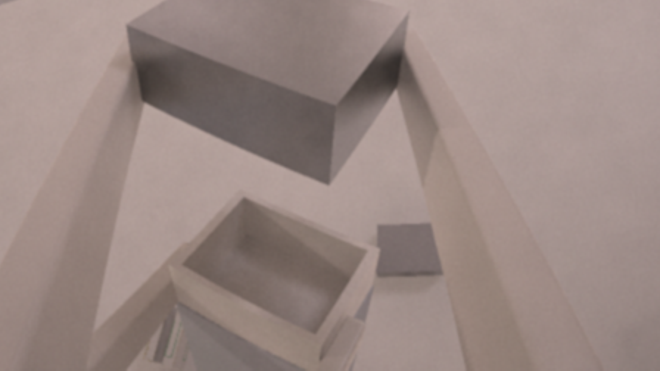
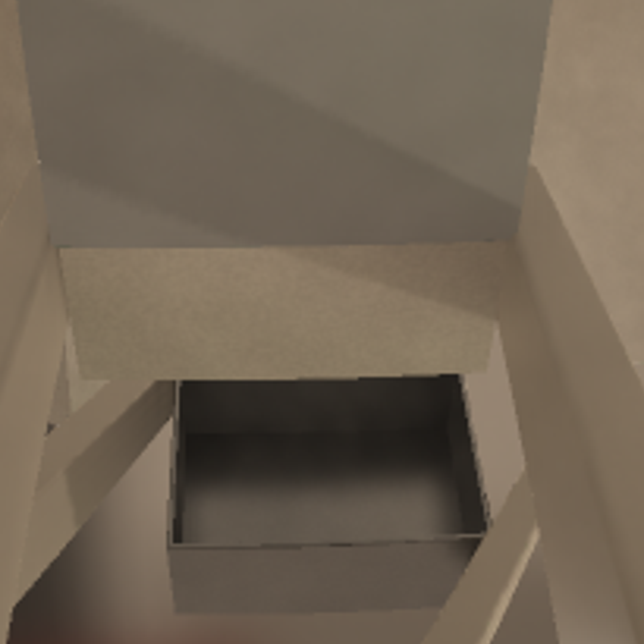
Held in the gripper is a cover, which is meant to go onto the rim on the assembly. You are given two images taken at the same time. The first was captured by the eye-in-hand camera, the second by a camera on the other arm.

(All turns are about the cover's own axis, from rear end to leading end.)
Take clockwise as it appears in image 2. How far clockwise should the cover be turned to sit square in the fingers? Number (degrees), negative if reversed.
+32
